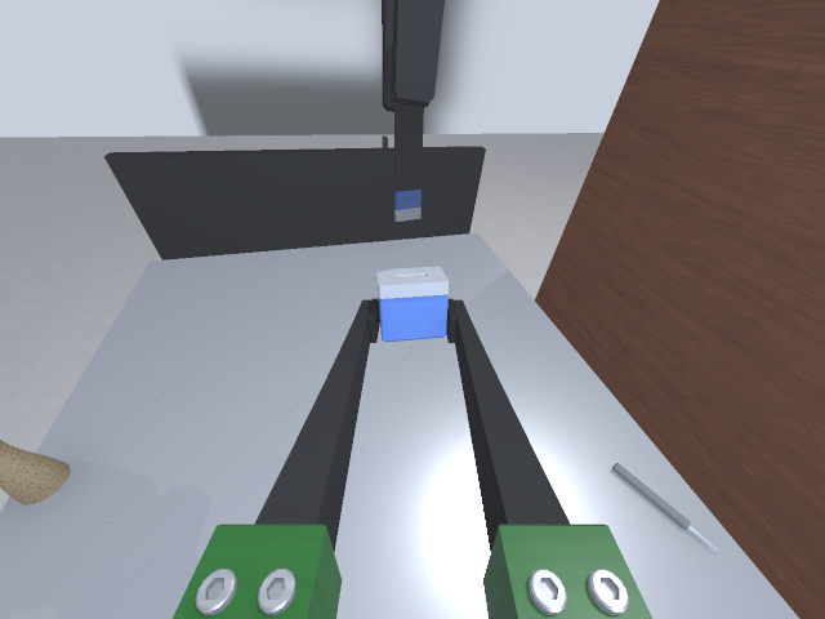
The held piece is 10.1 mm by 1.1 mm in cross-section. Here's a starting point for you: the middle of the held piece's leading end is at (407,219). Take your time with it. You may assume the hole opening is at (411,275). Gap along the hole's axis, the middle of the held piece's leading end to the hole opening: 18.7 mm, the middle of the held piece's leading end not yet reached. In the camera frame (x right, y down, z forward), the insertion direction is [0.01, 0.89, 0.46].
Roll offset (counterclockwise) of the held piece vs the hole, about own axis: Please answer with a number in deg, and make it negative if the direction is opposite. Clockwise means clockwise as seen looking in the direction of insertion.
24
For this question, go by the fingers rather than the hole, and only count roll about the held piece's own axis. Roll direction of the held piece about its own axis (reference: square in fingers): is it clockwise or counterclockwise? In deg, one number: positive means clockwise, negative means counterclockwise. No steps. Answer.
-15
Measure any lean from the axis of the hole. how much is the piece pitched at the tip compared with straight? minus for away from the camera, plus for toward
-4°
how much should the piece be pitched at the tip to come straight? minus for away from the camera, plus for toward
+4°
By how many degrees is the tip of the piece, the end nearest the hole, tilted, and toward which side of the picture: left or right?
2° to the left
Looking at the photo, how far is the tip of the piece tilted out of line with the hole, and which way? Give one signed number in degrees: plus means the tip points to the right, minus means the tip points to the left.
-2°
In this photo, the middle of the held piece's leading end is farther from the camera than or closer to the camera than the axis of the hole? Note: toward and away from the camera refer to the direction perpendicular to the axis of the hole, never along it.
Farther
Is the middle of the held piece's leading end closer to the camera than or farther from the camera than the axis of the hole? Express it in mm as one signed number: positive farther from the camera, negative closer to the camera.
6.0
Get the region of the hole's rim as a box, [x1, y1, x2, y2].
[396, 273, 426, 277]
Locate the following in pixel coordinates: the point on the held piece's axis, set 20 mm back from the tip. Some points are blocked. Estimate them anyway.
(408,157)
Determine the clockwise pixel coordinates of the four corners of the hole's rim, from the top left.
(396,275), (425,273), (426,275), (396,277)
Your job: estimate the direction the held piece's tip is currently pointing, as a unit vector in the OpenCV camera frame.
[-0.02, 0.85, 0.52]
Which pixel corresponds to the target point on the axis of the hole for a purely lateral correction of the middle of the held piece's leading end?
(410,223)
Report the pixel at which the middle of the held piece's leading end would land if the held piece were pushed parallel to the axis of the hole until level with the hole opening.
(408,269)
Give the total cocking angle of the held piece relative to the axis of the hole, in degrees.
5
